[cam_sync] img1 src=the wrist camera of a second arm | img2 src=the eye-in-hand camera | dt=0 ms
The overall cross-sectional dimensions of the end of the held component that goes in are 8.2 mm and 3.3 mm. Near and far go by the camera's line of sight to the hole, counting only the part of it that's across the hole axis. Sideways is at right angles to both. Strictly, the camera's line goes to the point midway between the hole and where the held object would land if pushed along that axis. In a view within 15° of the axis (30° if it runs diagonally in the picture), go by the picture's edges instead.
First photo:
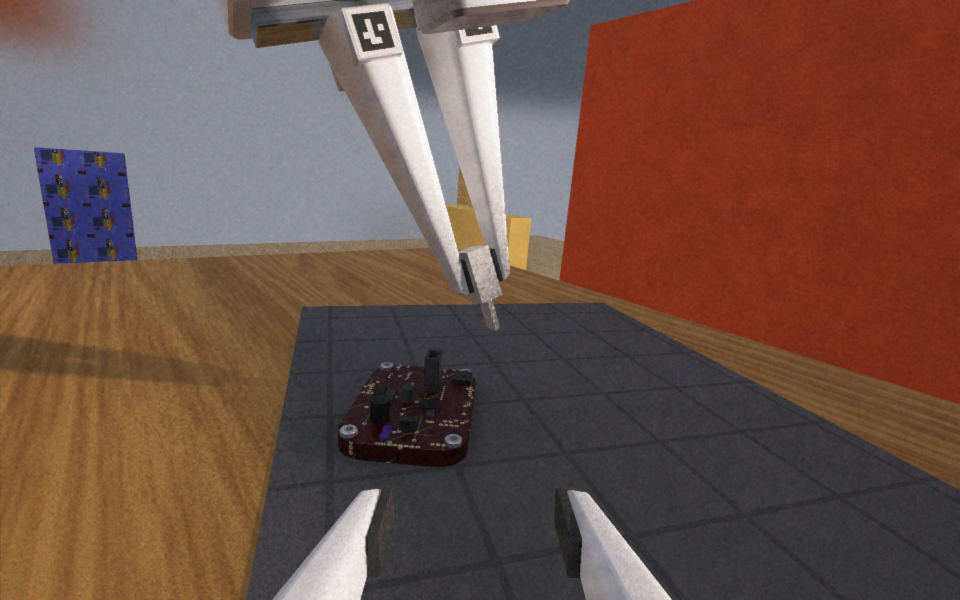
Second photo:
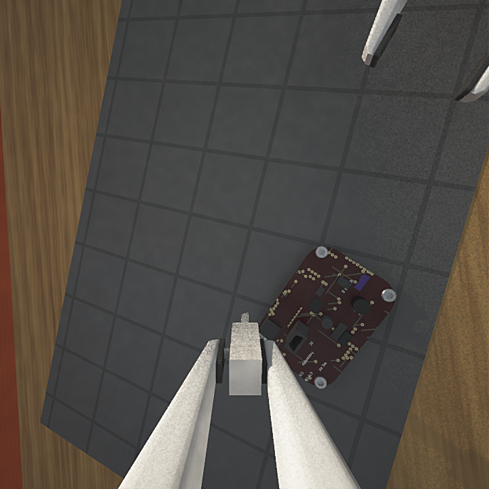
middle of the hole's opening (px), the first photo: (433, 354)
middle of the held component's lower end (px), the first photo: (494, 328)
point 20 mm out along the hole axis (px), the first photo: (435, 313)
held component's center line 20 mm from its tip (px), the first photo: (482, 287)
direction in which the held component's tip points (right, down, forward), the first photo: [0.28, 0.93, 0.23]
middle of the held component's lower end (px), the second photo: (244, 318)
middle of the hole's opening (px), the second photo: (295, 342)
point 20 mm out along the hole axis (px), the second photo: (291, 360)
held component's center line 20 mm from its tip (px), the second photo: (245, 344)
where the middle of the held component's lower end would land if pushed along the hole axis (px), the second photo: (252, 310)
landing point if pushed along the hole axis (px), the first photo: (491, 358)

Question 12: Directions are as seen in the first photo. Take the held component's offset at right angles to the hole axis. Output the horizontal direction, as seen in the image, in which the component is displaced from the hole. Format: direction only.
right

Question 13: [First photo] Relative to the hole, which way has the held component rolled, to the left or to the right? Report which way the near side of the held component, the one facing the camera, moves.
right

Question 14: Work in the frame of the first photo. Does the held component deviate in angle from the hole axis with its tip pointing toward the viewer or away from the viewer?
toward

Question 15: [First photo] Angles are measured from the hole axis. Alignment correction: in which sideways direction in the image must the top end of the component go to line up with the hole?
Right

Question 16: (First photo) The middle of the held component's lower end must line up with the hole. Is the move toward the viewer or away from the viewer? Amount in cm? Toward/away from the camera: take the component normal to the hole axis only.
0.1 cm away
